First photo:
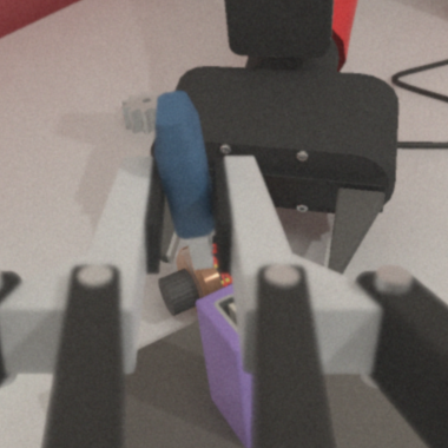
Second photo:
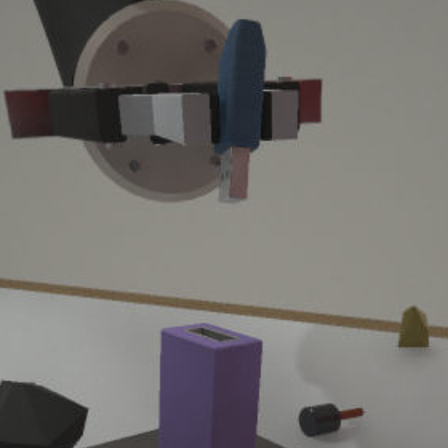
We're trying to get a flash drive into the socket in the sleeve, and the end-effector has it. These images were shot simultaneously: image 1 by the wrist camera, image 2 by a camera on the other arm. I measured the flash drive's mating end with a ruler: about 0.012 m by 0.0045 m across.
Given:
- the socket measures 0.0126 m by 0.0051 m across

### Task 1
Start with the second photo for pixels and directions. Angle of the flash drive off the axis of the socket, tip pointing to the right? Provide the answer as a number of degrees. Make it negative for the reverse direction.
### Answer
-1
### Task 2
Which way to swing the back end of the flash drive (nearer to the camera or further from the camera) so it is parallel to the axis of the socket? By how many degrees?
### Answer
7° nearer
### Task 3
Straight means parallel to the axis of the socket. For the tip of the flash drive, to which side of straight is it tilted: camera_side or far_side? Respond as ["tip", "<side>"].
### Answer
["tip", "camera_side"]
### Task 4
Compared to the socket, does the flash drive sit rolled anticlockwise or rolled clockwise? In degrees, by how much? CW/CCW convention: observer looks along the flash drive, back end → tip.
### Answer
29° clockwise
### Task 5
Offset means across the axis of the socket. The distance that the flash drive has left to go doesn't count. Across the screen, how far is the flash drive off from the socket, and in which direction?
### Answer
4 mm to the right
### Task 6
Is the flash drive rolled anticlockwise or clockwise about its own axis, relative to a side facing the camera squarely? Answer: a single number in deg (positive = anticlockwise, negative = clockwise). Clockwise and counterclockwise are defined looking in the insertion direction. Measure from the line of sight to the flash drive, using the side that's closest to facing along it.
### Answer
+13
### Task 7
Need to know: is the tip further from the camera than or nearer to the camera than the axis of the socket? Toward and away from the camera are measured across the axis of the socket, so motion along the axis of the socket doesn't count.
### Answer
Further
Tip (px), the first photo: [203, 250]
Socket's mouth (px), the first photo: [236, 313]
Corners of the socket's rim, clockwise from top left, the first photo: [217, 303], [232, 296], [257, 323], [241, 331]
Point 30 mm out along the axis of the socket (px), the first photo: [226, 226]
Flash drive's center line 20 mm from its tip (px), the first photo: [188, 185]
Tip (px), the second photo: [232, 201]
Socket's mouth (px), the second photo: [210, 334]
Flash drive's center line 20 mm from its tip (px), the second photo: [237, 116]
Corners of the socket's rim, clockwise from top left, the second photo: [186, 330], [202, 328], [236, 338], [219, 341]
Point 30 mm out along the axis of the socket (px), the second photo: [216, 206]
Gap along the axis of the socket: 31 mm
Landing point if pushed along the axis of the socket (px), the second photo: [225, 325]
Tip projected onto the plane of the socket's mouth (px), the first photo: [216, 342]
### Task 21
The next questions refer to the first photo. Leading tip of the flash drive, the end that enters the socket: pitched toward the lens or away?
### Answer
Away
